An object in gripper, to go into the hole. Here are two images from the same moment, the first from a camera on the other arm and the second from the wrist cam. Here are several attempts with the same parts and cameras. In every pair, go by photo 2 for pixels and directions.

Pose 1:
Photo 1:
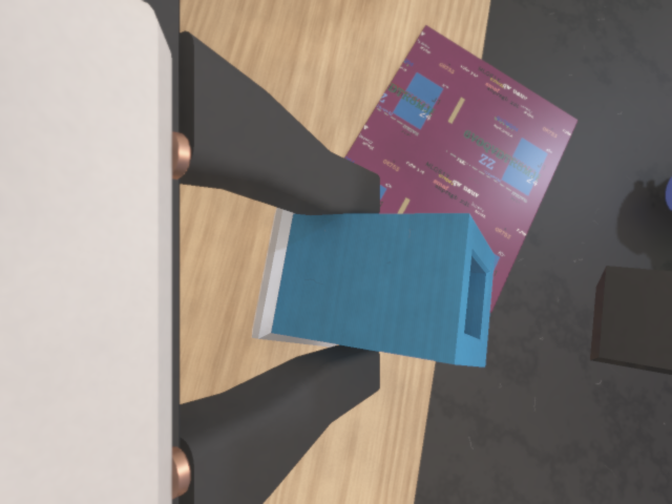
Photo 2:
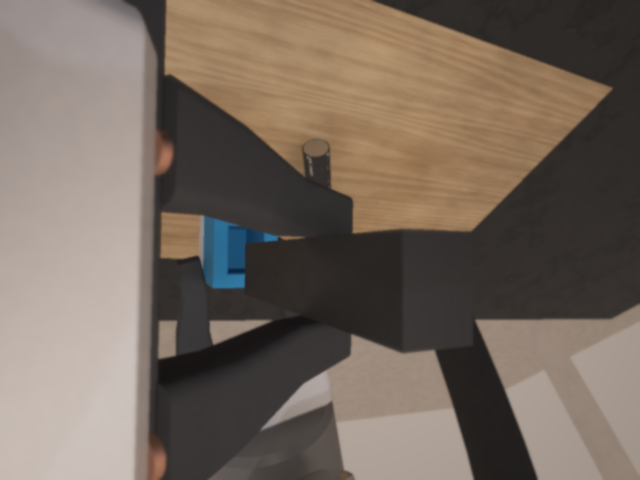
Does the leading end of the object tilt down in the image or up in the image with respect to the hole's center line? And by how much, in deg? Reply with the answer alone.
Down, 1°
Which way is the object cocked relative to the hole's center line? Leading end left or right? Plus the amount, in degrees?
Left, 2°
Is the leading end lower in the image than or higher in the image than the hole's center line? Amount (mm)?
Lower, 6.3 mm
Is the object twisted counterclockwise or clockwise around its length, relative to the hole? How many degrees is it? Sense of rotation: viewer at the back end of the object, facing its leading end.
0°
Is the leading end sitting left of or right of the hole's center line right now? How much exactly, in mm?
Right, 1.7 mm
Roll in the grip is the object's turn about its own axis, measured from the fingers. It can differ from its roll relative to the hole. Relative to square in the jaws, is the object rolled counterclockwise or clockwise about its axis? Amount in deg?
0°
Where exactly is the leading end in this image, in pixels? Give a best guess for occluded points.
[263, 268]
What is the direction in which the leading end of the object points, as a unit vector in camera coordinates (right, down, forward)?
[-0.41, 0.03, 0.91]

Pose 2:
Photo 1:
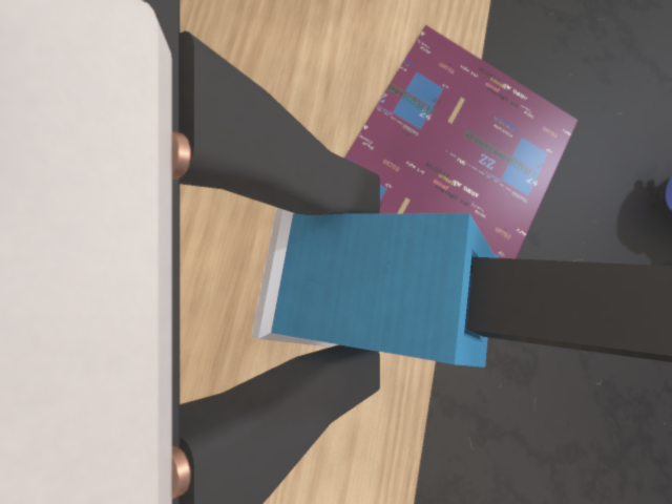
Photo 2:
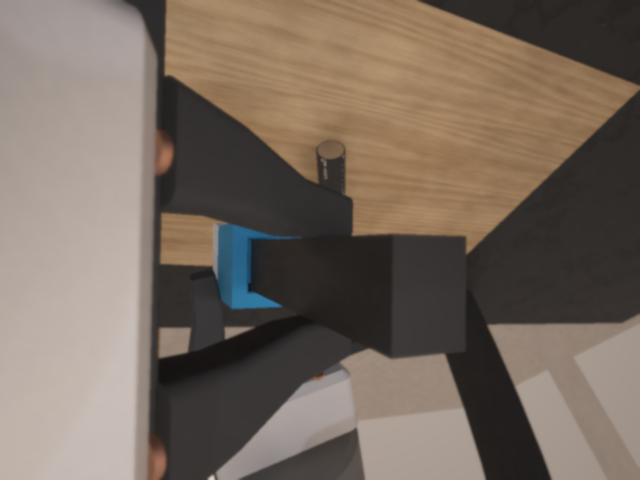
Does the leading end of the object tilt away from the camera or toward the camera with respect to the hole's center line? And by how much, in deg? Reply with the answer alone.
0°
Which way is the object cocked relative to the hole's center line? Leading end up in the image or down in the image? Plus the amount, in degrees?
0°
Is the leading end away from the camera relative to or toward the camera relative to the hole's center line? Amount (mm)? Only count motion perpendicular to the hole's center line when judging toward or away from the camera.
0.0 mm
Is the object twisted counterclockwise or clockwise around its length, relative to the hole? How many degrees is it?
0°
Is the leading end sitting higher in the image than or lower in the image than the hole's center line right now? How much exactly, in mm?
0.0 mm
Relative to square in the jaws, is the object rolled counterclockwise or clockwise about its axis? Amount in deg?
0°
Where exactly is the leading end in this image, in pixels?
[268, 265]
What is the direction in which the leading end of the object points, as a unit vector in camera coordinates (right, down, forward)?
[-0.38, 0.01, 0.93]

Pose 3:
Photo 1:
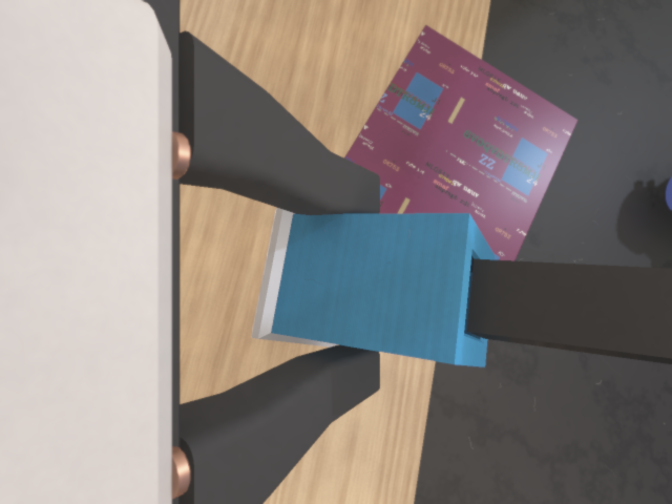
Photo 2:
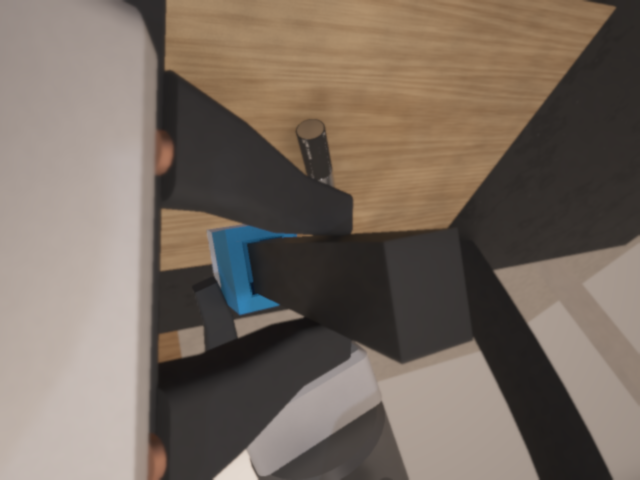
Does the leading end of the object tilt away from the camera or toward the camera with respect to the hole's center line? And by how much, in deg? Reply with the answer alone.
0°
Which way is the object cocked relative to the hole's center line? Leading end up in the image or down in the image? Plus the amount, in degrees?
0°
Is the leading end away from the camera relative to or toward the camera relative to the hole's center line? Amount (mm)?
Away, 0.3 mm
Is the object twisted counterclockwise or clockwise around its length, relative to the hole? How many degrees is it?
0°
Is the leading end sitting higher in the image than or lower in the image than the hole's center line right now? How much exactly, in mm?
Higher, 0.3 mm
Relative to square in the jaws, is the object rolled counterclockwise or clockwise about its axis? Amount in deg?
Counterclockwise, 11°
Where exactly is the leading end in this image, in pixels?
[268, 264]
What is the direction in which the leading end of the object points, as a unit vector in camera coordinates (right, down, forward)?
[-0.38, 0.01, 0.93]
